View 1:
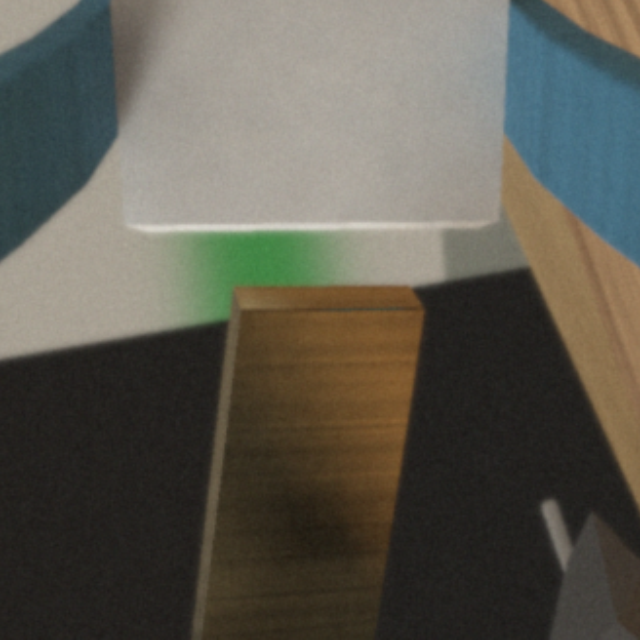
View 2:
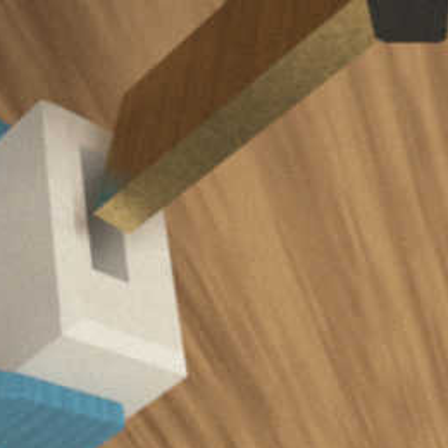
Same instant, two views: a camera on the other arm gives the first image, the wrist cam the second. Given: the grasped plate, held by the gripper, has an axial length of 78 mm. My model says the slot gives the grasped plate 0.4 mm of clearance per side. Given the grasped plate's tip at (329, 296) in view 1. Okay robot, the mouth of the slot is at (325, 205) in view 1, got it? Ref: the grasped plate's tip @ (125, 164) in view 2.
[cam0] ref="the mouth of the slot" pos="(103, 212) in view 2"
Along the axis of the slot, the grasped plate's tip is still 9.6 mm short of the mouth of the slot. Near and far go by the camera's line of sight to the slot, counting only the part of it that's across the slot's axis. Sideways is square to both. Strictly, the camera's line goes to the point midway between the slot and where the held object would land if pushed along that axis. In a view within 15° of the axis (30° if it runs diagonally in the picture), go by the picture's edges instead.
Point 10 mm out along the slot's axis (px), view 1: (326, 281)
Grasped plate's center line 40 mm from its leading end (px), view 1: (288, 596)
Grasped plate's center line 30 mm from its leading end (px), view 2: (264, 46)
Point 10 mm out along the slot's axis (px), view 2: (148, 174)
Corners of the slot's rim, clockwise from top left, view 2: (78, 143), (114, 161), (129, 283), (91, 268)
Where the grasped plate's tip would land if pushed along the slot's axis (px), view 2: (81, 201)
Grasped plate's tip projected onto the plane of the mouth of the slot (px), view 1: (328, 222)
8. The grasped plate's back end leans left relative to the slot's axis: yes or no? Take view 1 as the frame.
Yes
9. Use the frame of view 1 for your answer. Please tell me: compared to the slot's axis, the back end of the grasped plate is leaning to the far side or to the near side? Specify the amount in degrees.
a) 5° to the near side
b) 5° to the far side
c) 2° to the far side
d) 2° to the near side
a
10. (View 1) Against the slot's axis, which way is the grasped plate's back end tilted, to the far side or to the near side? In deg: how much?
Near side, 5°
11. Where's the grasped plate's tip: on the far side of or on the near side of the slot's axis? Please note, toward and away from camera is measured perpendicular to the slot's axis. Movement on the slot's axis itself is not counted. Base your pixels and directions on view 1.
Near side
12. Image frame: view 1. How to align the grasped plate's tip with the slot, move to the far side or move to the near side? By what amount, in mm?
Far side, 3.6 mm
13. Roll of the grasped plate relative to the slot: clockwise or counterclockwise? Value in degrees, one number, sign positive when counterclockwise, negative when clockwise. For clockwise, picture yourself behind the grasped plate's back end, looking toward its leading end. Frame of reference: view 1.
-12
